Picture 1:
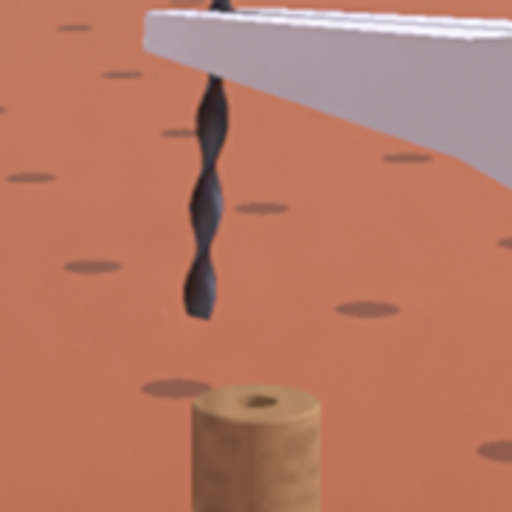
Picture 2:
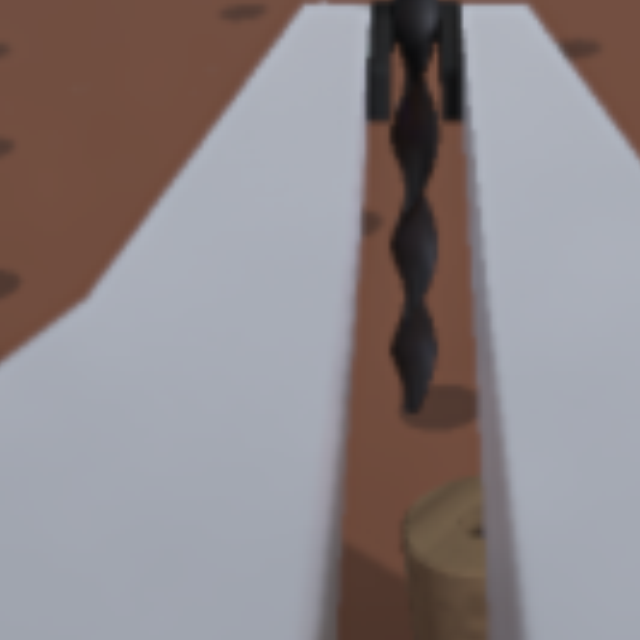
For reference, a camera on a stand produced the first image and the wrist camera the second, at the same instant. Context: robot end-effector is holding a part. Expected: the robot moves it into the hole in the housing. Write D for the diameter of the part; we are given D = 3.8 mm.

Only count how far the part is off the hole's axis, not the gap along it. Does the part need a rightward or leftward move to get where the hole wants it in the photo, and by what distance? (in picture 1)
Rightward, 6 mm
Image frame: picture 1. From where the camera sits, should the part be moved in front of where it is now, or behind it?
behind
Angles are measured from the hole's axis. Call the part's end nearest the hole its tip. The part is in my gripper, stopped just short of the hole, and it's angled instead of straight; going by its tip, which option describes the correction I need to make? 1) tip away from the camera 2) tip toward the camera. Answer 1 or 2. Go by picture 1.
1
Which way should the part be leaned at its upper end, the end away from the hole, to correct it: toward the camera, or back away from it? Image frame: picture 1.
Toward the camera
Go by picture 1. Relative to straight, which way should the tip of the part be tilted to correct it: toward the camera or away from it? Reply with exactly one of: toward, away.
away
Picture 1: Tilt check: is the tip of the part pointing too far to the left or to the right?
left
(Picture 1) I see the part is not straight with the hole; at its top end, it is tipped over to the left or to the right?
It is tipped to the right.
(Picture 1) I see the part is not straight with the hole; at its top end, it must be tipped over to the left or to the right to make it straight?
It must be tipped to the left.
